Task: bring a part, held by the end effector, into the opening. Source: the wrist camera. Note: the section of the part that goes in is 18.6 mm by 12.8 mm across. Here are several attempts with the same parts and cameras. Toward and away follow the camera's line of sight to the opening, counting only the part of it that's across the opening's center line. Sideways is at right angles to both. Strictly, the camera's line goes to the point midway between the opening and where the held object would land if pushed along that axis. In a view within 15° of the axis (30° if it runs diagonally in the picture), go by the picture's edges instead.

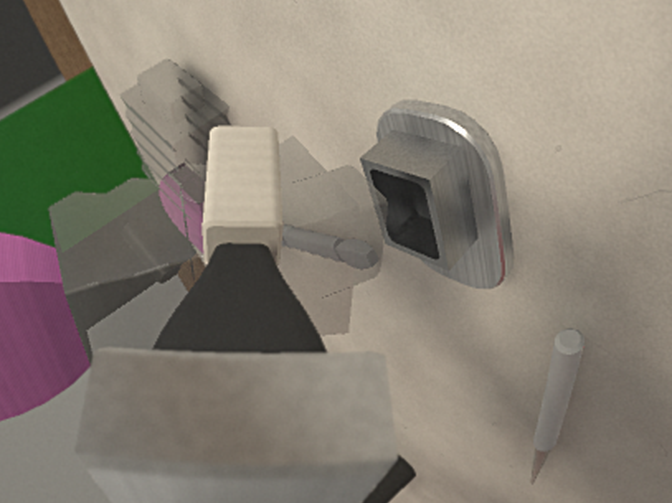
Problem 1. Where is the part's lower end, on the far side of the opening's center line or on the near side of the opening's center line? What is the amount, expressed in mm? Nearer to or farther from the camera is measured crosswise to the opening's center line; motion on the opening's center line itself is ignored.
3.8 mm to the near side

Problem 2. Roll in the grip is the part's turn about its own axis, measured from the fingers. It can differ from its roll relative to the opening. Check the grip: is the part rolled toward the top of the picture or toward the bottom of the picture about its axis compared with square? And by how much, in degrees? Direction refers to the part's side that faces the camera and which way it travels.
11 degrees up
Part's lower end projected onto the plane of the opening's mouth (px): (397, 191)

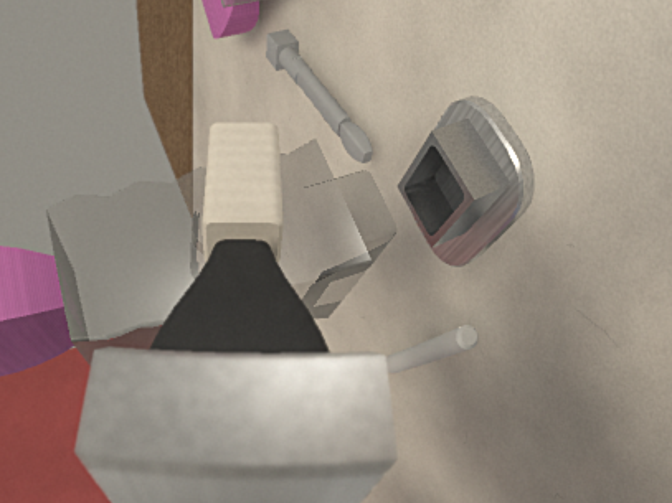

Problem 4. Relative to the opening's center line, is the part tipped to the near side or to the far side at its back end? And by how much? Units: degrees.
2 degrees to the far side

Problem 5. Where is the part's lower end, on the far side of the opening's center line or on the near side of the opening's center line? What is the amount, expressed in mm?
13.7 mm to the near side

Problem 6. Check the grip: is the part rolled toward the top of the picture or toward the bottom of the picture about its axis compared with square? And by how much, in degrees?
16 degrees down
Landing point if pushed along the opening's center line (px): (467, 182)

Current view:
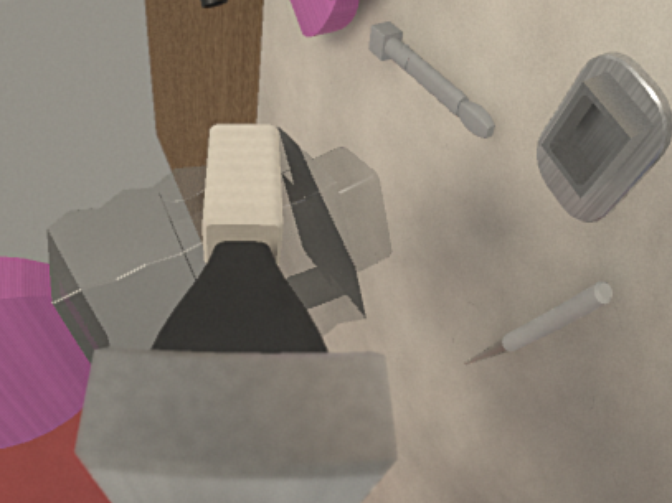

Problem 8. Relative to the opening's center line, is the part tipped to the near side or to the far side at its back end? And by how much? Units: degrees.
8 degrees to the far side

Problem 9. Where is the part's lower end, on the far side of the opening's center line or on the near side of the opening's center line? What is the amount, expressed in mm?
4.0 mm to the near side

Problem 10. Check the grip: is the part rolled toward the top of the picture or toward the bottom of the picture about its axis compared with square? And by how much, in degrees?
17 degrees up
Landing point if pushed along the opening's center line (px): (584, 112)

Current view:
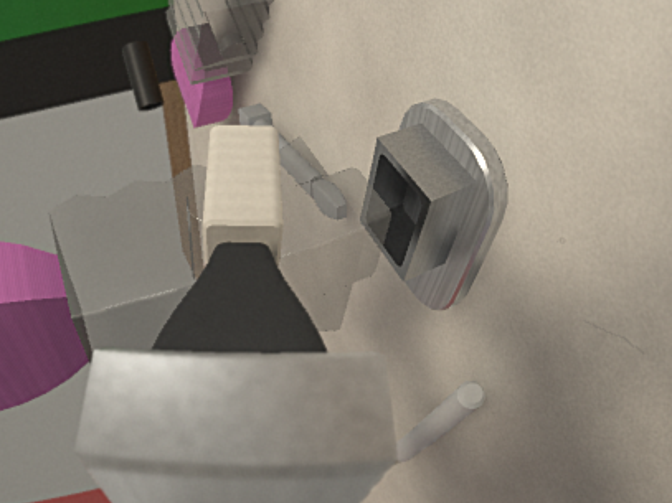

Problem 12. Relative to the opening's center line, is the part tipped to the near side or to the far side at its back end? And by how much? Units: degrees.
0 degrees

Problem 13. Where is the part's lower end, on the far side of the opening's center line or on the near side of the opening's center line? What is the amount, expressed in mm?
0.0 mm

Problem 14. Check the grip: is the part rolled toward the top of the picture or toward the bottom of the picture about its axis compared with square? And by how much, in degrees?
0 degrees
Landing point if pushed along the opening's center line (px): (391, 212)

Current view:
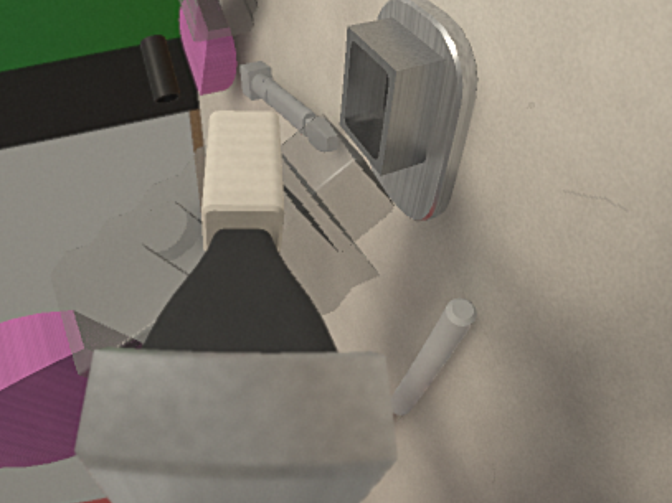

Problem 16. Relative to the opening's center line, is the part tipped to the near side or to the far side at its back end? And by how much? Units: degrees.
19 degrees to the far side

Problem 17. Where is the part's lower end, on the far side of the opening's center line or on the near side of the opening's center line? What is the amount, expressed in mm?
10.9 mm to the near side

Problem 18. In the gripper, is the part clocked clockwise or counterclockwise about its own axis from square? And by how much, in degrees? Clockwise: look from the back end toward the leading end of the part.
2 degrees counterclockwise
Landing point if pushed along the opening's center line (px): (406, 147)
